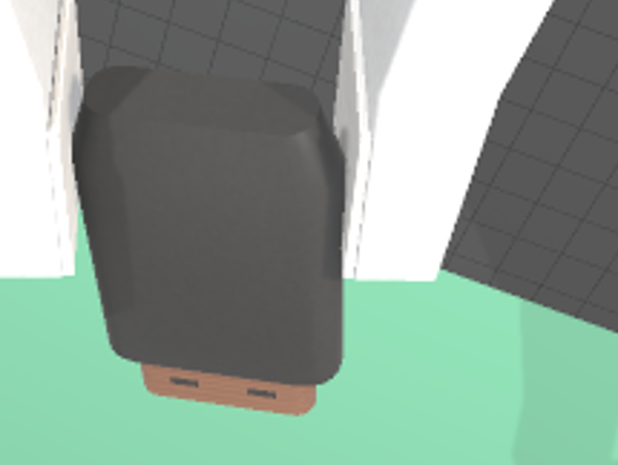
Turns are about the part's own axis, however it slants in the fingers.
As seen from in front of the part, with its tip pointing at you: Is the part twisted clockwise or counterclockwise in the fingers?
Counterclockwise
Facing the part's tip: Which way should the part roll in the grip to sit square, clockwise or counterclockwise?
Clockwise
